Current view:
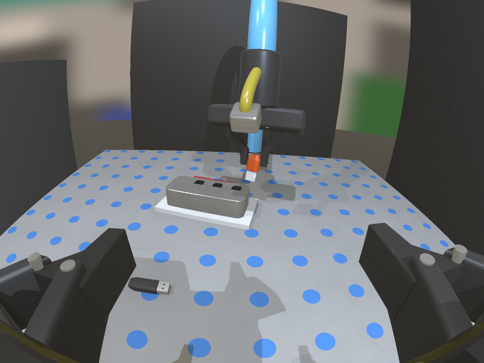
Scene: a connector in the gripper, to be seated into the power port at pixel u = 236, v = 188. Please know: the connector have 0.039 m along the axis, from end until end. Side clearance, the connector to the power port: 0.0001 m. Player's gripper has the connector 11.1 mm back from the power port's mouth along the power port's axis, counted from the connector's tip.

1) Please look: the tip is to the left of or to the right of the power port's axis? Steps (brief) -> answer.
Tip at (250,179), power port at (236,188)
Gap along the axis ≈ 11.1 mm
Pushed straight in, it lands at (249,186)
Its miss has a component of 12.9 px right
Scale that way ≈ 0.66 px/mm
Offset = 12.9 / 0.66 = 19.5 mm
Final answer: Right
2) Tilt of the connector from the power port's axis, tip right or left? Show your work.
Tip at (250,179)
30 mm back along its center line: (254,160)
If it were straight, that would be at (251,161)
The difference has a component of 2.5 px right
At about 0.68 px/mm, that's 2.5 / 0.68 = 3.7 mm
Its tail end leans asin(3.7 / 30) = 7° that way, so its tip points left
Final answer: Left
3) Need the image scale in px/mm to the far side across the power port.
0.3
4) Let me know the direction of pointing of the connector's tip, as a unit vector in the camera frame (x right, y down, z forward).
[-0.19, 0.93, 0.30]
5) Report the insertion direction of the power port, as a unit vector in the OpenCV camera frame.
[-0.06, 0.91, 0.42]
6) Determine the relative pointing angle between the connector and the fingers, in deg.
8 degrees
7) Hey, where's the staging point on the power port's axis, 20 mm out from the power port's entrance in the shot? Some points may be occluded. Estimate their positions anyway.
(237,175)
